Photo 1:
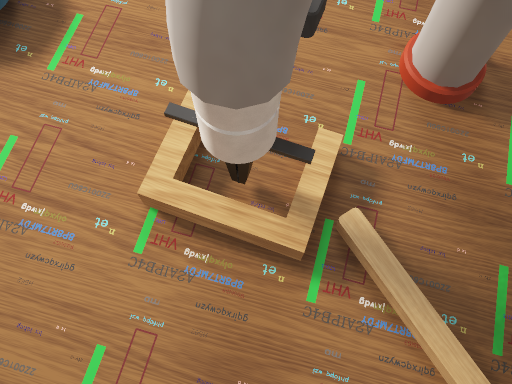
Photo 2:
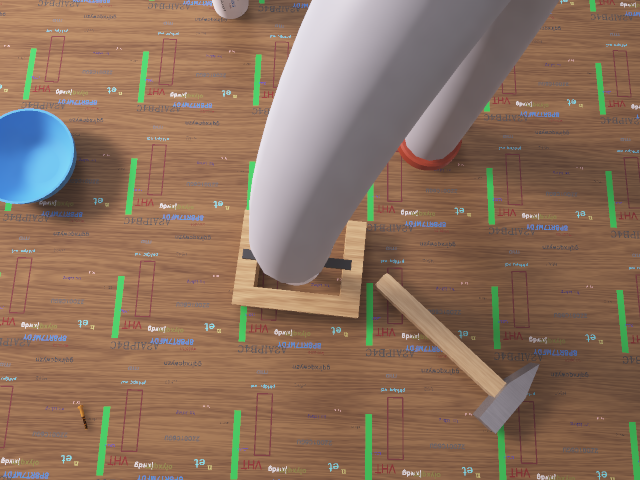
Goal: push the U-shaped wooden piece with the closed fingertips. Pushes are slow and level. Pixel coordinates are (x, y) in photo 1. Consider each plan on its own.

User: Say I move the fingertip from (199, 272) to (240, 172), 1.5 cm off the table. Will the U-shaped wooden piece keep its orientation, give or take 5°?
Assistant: Yes

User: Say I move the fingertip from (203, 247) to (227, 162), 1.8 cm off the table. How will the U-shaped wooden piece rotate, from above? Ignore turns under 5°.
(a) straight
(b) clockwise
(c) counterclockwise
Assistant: b

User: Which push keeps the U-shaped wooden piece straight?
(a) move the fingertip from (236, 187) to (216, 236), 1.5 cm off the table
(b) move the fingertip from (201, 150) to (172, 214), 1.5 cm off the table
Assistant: (a)

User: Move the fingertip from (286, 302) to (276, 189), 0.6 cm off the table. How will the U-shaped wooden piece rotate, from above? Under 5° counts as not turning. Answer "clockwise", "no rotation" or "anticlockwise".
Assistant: anticlockwise
